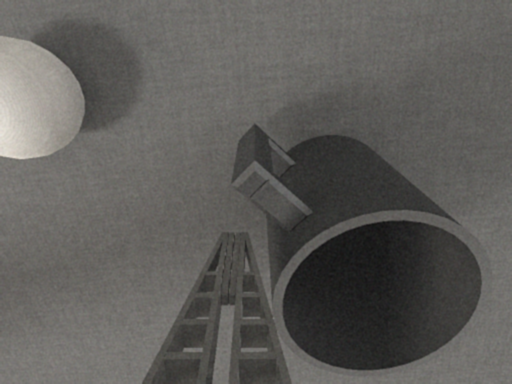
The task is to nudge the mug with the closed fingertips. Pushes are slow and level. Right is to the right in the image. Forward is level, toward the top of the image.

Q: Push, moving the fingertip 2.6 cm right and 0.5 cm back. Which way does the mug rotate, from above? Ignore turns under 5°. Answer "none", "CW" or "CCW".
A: none

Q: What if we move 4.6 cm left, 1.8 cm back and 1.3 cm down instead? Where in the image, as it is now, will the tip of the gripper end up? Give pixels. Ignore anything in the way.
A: (137, 255)

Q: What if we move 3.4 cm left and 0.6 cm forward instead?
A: (146, 224)
